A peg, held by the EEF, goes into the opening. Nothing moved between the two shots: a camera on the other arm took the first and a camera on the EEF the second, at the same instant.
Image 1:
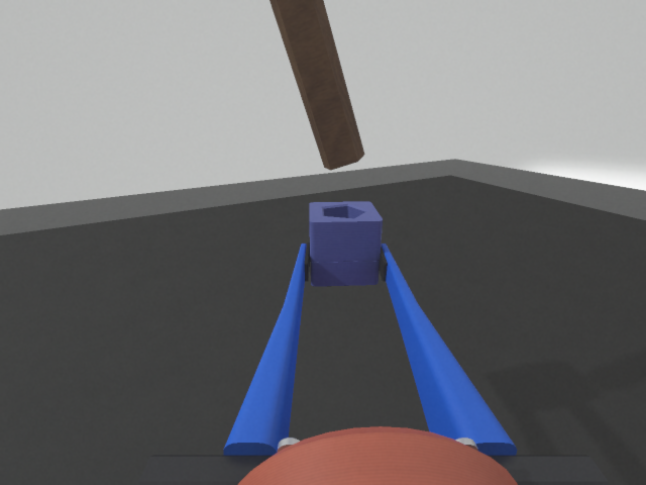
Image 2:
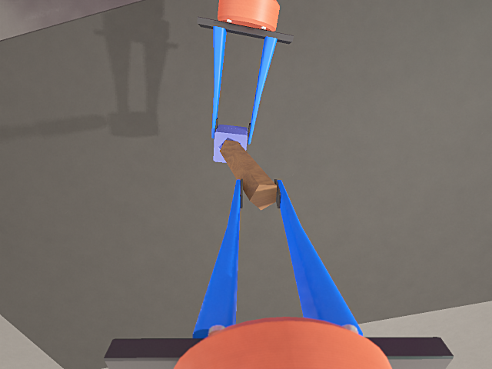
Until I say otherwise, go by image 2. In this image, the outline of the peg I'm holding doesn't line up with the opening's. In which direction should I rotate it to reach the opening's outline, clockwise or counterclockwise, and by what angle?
Clockwise, 12°.

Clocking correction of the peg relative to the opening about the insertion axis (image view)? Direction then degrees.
CW 12 deg

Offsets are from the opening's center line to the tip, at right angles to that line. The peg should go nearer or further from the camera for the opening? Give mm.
Further, 9.5 mm.

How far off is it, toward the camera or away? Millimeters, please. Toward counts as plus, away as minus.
+9.5 mm

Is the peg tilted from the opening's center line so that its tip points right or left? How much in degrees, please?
18° left

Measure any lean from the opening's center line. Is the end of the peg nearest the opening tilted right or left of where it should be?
left
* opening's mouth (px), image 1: (343, 210)
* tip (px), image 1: (344, 162)
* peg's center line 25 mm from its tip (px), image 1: (328, 110)
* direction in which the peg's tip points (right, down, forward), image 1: [0.31, 0.87, 0.38]
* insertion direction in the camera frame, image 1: [0.00, 0.92, 0.39]
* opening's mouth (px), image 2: (230, 148)
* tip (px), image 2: (229, 149)
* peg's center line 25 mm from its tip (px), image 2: (236, 157)
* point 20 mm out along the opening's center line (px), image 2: (228, 154)
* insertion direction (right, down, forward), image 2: [-0.01, -0.45, 0.89]
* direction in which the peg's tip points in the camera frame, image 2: [-0.32, -0.46, 0.83]
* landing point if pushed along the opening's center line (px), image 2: (231, 141)
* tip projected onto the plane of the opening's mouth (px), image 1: (343, 216)

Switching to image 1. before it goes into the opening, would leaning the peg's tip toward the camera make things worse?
no
